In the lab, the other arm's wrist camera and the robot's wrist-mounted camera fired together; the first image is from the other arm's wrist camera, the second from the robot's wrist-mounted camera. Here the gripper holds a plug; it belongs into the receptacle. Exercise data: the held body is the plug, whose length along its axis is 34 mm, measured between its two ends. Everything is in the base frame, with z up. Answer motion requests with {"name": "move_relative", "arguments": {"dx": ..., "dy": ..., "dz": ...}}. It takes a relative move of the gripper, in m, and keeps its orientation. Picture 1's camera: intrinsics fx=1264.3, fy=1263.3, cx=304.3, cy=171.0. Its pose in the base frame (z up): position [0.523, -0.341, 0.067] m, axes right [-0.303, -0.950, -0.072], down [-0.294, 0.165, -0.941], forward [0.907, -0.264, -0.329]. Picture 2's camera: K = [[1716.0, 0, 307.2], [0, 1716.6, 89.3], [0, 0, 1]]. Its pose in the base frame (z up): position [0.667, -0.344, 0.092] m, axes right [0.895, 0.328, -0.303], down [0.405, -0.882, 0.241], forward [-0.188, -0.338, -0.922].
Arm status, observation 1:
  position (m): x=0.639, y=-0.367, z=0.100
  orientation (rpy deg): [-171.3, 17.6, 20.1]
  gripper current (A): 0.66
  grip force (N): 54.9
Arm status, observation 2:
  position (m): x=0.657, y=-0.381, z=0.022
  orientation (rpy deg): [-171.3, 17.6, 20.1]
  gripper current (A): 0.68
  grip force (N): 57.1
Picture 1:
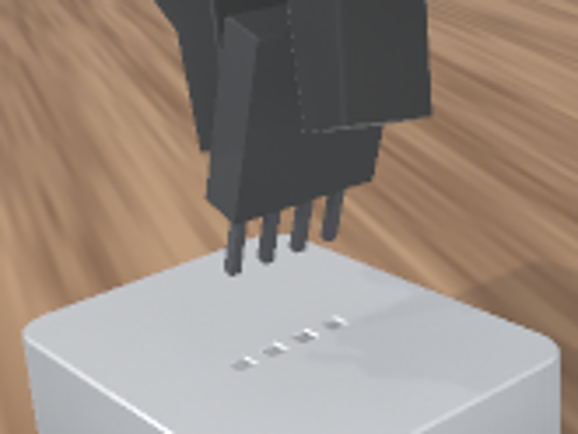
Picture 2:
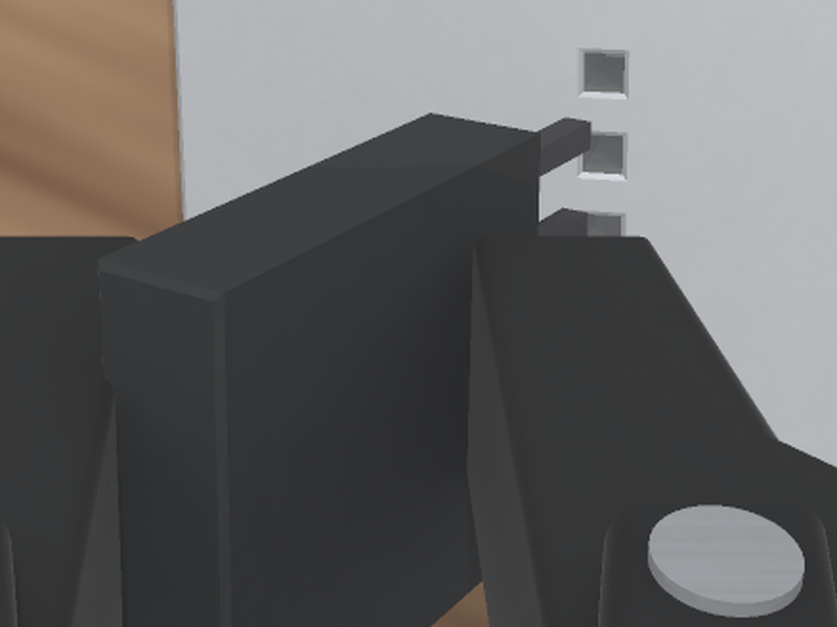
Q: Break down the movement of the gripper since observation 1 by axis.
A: x=0.018, y=-0.014, z=-0.078

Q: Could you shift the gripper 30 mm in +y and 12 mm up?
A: {"name": "move_relative", "arguments": {"dx": 0.000, "dy": 0.030, "dz": 0.012}}

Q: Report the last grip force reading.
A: 57.1 N

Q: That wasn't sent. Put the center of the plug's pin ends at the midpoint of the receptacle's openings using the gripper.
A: {"name": "move_relative", "arguments": {"dx": 0.000, "dy": 0.000, "dz": -0.012}}
